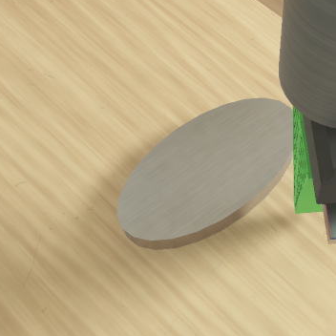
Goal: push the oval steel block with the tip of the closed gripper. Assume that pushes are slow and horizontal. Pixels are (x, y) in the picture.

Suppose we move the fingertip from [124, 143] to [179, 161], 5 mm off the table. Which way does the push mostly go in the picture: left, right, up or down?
right

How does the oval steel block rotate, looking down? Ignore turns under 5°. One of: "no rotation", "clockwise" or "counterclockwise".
no rotation
